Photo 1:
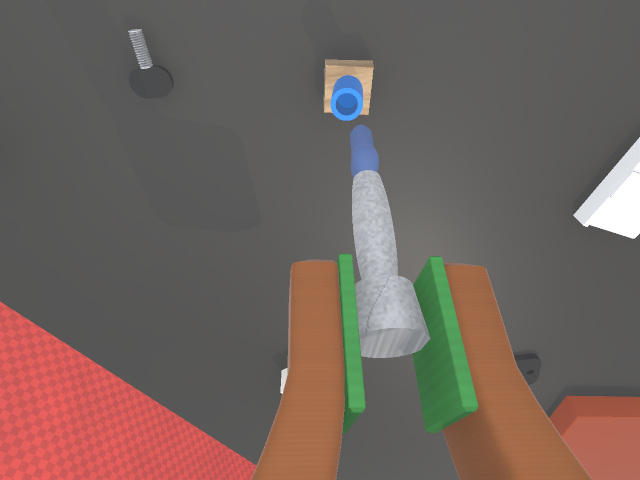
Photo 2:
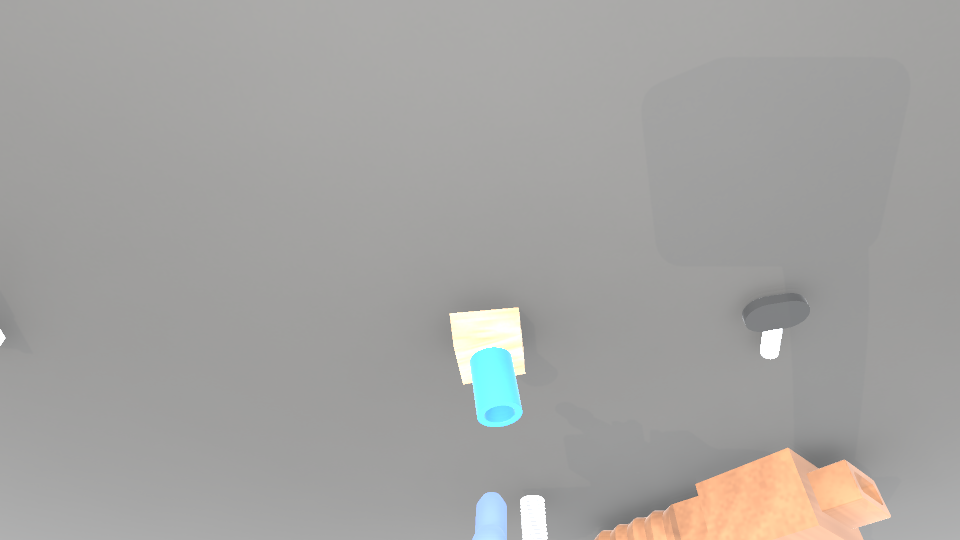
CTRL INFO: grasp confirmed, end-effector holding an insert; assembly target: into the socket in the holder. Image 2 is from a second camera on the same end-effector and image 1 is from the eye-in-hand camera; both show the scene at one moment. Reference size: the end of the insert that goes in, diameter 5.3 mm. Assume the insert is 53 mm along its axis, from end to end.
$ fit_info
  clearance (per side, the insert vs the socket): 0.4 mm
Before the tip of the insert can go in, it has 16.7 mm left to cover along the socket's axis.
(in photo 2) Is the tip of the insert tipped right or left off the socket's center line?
right
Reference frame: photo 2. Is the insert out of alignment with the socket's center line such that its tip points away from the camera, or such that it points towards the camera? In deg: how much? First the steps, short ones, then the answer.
If it were straight, the insert would be seen about 66° from end-on
It's seen about 48° from end-on
Its rear end leans 66 - 48 = 18° towards the camera, so its tip points away from the camera
=> away, 18°
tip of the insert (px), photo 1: (360, 130)
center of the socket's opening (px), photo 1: (346, 104)
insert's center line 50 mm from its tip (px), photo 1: (386, 326)
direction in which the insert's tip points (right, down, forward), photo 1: [-0.03, -0.82, 0.58]
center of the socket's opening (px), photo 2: (499, 414)
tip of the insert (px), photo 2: (491, 499)
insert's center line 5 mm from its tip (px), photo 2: (491, 522)
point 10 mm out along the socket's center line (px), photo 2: (507, 461)
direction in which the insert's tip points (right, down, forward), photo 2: [0.04, -0.46, 0.89]
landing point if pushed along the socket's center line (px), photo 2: (480, 416)
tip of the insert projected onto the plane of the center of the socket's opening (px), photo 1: (360, 108)
